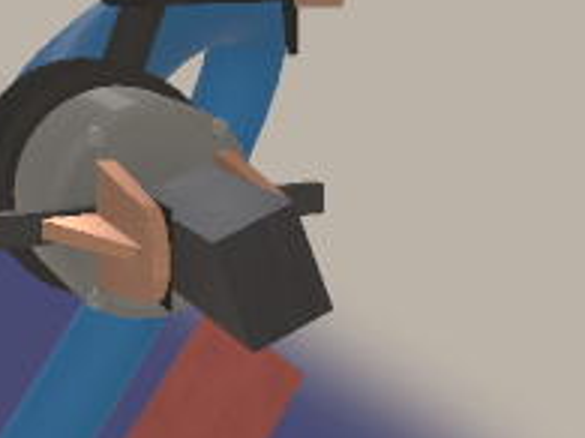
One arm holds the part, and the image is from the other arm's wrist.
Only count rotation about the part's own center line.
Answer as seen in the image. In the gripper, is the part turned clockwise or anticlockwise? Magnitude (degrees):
Anticlockwise, 20°
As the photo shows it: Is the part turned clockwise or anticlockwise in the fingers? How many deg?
Anticlockwise, 20°
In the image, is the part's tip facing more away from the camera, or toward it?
Toward
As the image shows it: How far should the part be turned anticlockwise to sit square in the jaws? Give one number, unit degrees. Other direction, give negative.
-20
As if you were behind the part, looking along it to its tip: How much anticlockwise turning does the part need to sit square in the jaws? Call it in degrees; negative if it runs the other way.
20
